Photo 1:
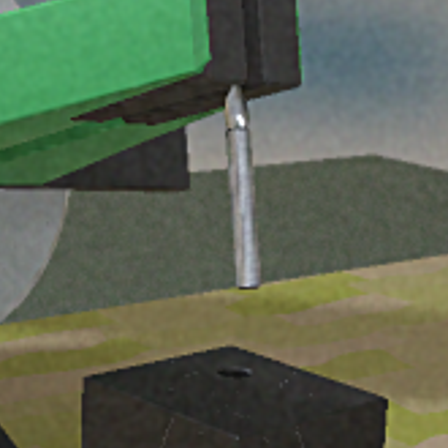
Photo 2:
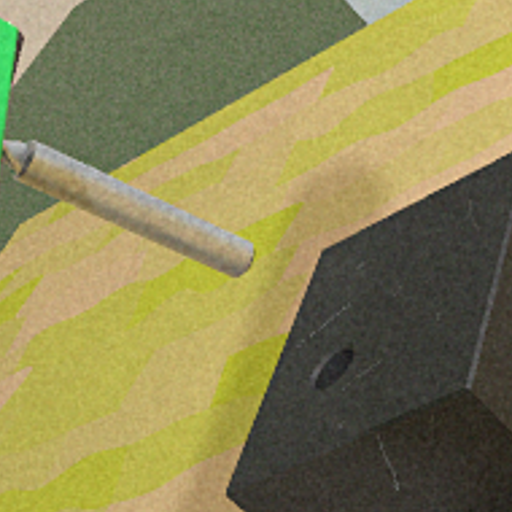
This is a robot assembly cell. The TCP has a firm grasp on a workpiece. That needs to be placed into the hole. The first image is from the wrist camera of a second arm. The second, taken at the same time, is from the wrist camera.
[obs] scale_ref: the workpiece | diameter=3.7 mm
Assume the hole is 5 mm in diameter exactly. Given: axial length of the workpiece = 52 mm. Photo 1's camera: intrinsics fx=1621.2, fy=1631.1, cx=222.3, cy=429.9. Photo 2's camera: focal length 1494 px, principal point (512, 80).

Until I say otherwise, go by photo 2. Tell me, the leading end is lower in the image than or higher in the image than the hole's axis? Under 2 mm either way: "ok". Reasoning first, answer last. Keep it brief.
Leading end at (244, 261), hole at (332, 366)
Gap along the axis ≈ 13.2 mm
Pushed straight in, it lands at (338, 349)
Its miss has a component of 16.4 px toward the top of the picture
Scale that way ≈ 10.66 px/mm
Offset = 16.4 / 10.66 = 1.5 mm
Answer: ok
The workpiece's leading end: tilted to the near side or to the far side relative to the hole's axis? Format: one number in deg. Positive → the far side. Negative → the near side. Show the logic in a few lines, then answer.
If it were straight, the workpiece would be seen about 70° from end-on
It's seen about 63° from end-on
Its rear end leans 70 - 63 = 7° to the near side, so its leading end points to the far side
Answer: 7
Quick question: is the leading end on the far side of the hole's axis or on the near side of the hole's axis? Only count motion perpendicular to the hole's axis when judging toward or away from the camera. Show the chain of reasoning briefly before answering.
Photo 2: leading end at (244, 261), hole at (332, 366)
Photo 1: leading end at (249, 289), hole at (234, 372)
Let g be the gap along the axis, d the offset away from photo 2's camera, and s the offset downward in photo 2
s ≈ -1.5 mm
In photo 2 it looks 12.6 mm out along the axis: 0.9 g + 0.43 d = 12.6
In photo 1 it looks 1.6 mm across the axis (right is positive): 1.0 d + 0.03 s = 1.6
Solving: g = 13.2 mm, d = 1.6 mm
Answer: far side
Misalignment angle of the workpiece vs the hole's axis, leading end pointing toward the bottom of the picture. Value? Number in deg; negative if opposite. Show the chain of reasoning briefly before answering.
Leading end at (244, 261)
20 mm back along its center line: (55, 174)
If it were straight, that would be at (90, 114)
The difference has a component of 66.5 px toward the bottom of the picture
At about 11.8 px/mm, that's 66.5 / 11.8 = 5.6 mm
Its rear end leans asin(5.6 / 20) = 16° that way, so its leading end points toward the top of the picture
Answer: -16
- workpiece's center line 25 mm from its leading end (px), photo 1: (237, 117)
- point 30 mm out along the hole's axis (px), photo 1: (244, 172)
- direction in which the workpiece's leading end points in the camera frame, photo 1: [0.07, 1.00, 0.04]
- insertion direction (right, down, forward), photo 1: [-0.04, 0.94, 0.32]
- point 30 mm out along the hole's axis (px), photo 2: (106, 155)
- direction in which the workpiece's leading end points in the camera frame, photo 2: [0.72, 0.44, 0.54]
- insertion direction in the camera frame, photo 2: [0.61, 0.69, 0.38]
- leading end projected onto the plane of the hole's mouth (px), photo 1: (245, 375)
